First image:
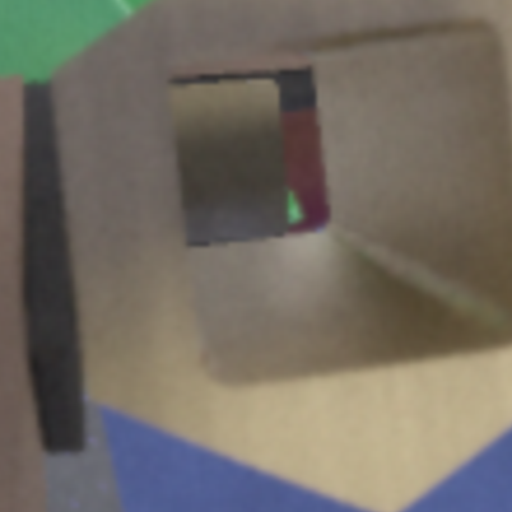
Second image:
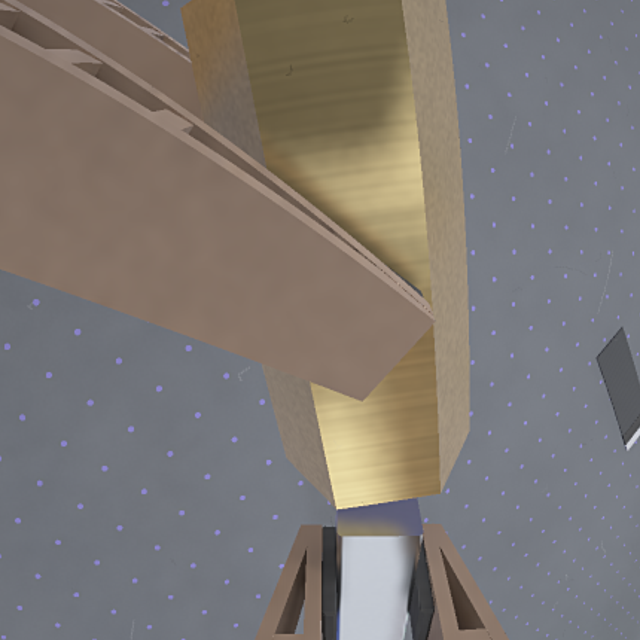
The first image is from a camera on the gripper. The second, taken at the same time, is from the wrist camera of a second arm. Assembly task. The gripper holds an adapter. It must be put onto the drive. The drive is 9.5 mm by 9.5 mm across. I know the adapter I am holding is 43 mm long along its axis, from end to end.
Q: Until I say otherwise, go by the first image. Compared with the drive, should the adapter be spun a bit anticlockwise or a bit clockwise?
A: clockwise

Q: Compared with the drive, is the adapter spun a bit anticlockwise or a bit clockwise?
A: anticlockwise

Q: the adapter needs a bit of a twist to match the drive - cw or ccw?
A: cw

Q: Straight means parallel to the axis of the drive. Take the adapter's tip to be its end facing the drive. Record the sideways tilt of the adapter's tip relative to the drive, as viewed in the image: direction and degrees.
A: Left, 3°

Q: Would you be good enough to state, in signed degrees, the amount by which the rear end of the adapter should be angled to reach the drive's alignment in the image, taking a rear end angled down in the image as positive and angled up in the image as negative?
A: -9°

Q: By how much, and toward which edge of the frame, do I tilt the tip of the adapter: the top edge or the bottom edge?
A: 9° toward the bottom edge

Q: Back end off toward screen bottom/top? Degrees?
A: Toward screen bottom, 9°

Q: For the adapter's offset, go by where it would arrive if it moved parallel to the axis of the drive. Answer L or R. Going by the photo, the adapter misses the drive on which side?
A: R
